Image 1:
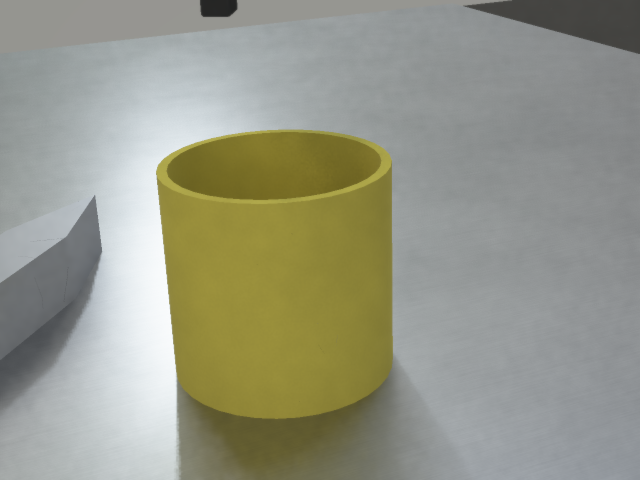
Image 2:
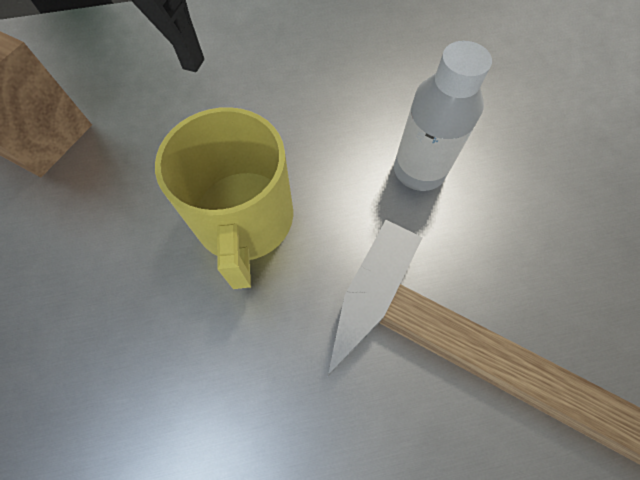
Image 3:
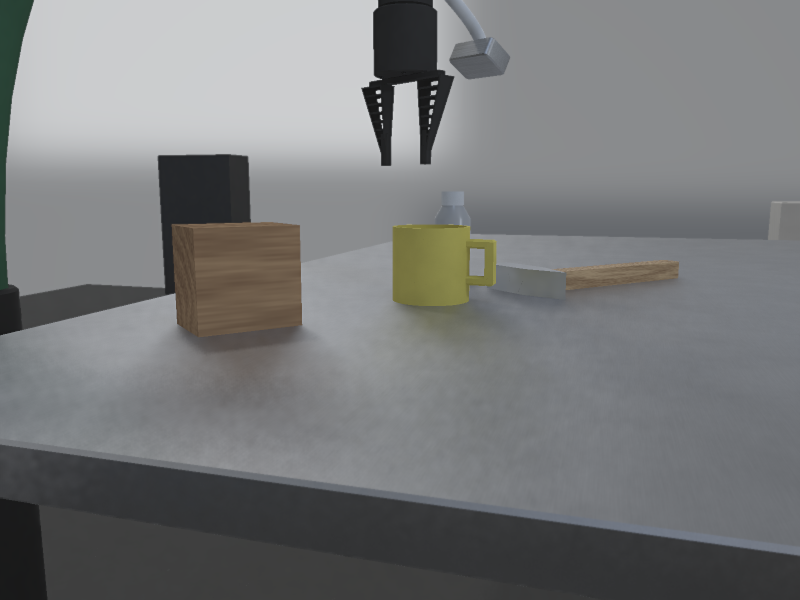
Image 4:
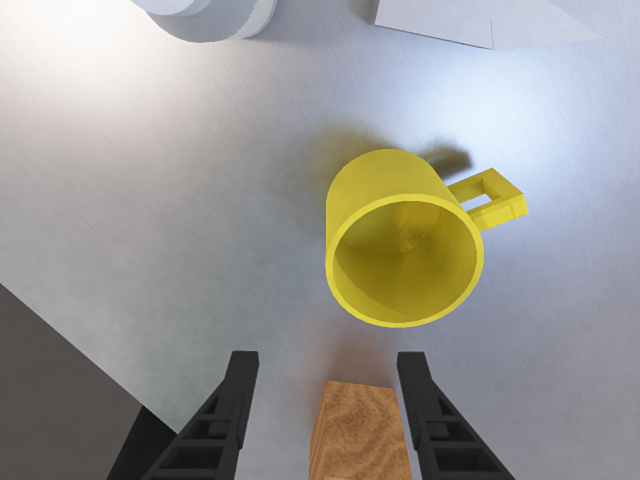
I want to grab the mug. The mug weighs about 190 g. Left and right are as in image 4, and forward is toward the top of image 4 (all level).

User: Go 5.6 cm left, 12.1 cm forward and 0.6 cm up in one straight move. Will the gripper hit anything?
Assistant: No.
